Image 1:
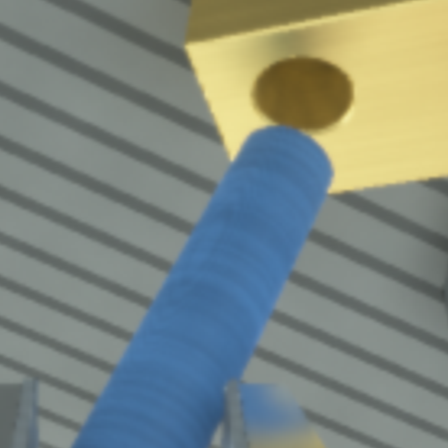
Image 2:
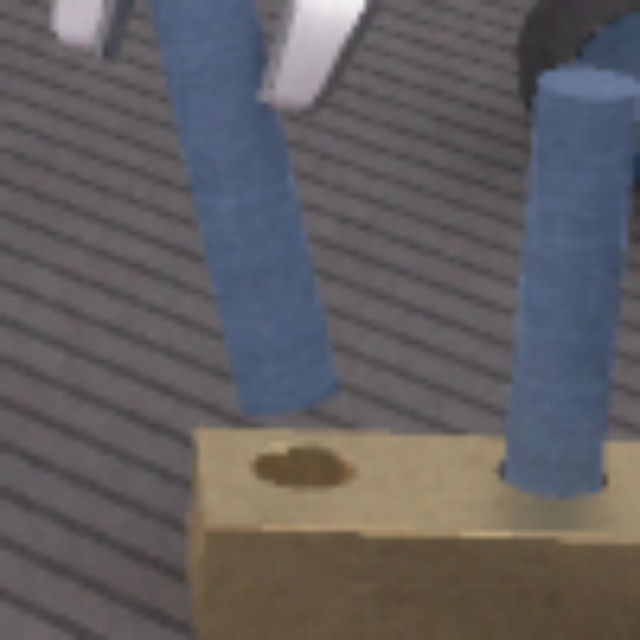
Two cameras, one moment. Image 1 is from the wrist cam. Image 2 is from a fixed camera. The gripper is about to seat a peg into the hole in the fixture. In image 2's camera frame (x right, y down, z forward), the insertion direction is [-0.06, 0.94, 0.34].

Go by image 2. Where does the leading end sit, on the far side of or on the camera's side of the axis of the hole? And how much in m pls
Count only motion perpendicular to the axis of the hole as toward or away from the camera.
Camera's side, 0.003 m
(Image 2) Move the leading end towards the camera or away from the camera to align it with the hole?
Away
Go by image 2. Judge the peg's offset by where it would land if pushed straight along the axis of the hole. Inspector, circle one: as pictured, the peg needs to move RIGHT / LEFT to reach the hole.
Right
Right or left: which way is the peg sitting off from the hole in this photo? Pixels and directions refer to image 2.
left
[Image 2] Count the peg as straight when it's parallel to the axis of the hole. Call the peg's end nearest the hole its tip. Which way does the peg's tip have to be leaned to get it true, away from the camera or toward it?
Away
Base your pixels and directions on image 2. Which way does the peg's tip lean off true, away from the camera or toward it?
Toward
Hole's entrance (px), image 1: (303,97)
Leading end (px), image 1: (286,163)
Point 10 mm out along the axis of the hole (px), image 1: (301,145)
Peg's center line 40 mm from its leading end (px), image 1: (173,384)
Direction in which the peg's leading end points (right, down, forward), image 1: [0.41, -0.58, 0.70]
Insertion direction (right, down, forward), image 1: [0.14, -0.64, 0.76]
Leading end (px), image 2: (289,397)
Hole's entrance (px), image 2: (303,466)
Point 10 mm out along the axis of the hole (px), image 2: (308,395)
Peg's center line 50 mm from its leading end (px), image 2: (207,25)
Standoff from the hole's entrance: 0.011 m
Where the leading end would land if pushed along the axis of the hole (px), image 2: (284,472)
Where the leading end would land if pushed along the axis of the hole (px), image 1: (290,112)
